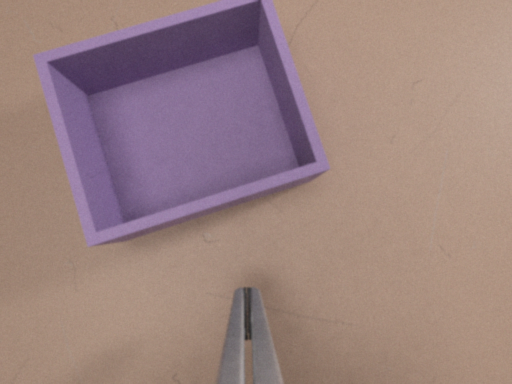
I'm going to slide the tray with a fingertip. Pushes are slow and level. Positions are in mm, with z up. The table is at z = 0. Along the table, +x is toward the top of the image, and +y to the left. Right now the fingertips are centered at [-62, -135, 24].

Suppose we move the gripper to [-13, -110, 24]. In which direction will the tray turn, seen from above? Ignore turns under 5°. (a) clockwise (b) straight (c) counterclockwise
a
